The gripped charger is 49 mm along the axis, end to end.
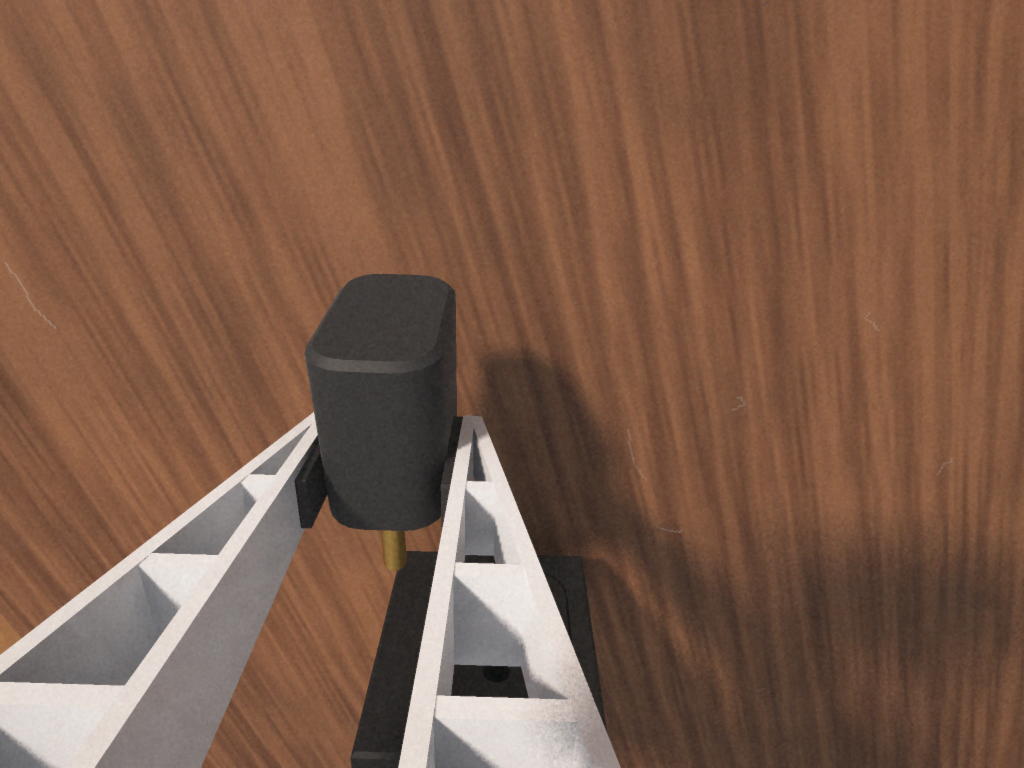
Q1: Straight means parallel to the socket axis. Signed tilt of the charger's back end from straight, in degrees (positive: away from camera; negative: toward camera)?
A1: -7°
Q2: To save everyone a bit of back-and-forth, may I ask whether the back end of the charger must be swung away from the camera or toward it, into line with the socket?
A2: Away
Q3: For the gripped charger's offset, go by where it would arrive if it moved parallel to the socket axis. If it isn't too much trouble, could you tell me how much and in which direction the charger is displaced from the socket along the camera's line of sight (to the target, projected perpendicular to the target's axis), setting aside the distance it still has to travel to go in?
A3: 1.9 mm away from the camera
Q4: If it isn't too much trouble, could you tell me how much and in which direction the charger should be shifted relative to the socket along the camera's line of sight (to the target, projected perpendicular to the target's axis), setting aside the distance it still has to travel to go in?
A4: 1.9 mm toward the camera
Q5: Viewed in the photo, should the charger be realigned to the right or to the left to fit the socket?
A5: Right
